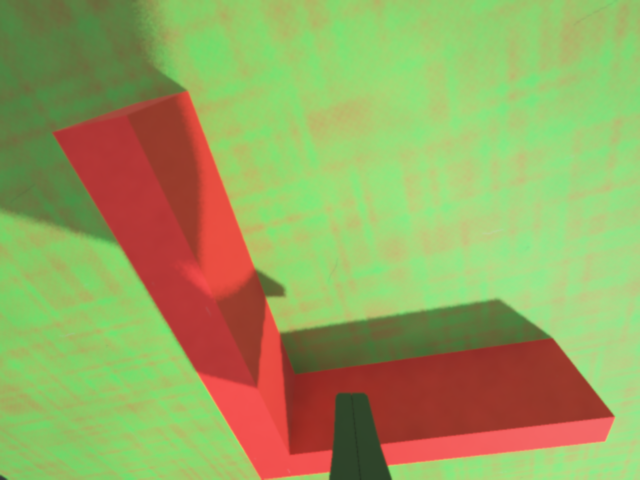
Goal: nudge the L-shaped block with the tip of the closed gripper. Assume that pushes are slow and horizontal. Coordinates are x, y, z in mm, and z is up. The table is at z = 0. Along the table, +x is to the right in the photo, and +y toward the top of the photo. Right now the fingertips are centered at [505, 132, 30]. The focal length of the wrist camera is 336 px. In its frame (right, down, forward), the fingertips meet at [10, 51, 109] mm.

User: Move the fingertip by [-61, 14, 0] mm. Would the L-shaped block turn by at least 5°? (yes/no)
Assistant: no
